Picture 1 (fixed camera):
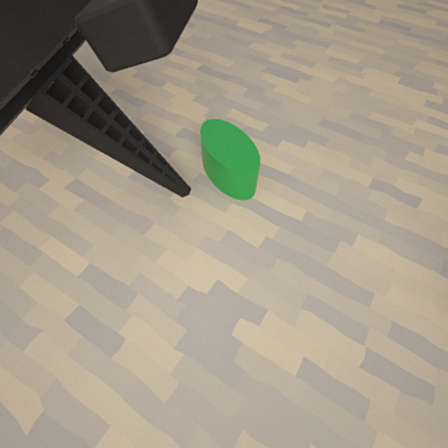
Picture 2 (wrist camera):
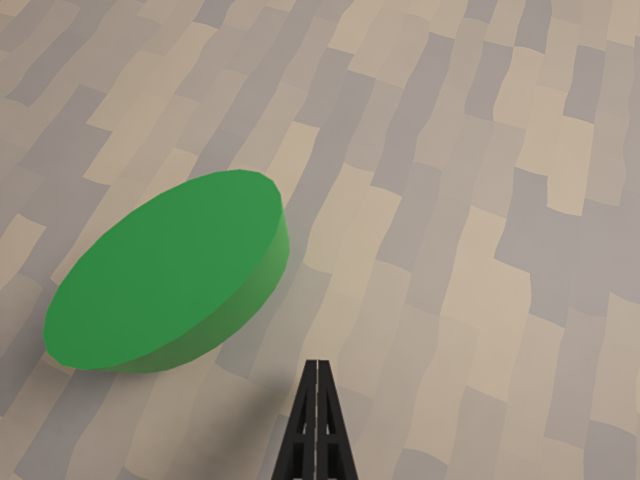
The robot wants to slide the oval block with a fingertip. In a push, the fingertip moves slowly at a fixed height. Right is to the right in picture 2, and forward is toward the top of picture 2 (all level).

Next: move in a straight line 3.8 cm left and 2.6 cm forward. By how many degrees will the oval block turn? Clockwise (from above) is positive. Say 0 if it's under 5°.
0

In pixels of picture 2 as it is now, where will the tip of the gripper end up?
(198, 285)

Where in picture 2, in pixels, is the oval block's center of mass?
(190, 276)

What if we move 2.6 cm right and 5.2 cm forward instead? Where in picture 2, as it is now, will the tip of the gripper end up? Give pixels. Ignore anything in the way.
(392, 211)
